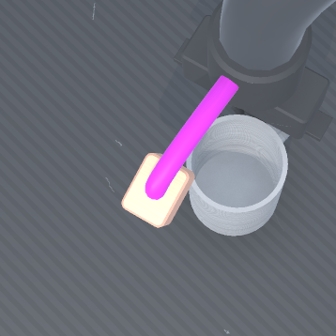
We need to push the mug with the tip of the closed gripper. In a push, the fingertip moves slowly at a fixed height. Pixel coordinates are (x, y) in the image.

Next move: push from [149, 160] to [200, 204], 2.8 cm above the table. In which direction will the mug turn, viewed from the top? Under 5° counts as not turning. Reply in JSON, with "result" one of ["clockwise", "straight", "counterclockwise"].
{"result": "counterclockwise"}
